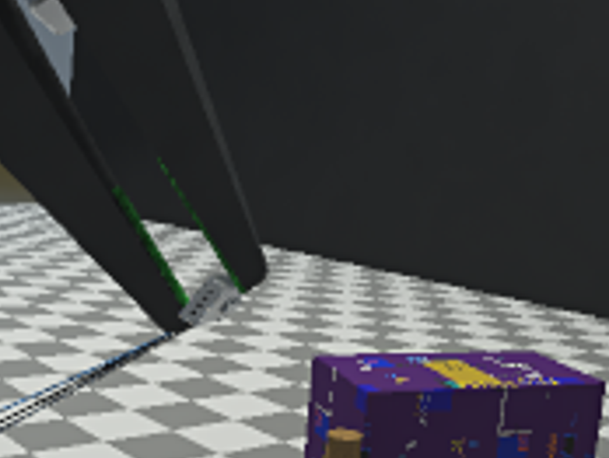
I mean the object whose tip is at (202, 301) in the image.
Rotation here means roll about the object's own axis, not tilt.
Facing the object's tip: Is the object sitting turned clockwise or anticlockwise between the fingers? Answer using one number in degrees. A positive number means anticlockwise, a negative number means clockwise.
17.9
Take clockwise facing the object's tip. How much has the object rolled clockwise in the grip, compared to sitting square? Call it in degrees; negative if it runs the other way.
-17.9
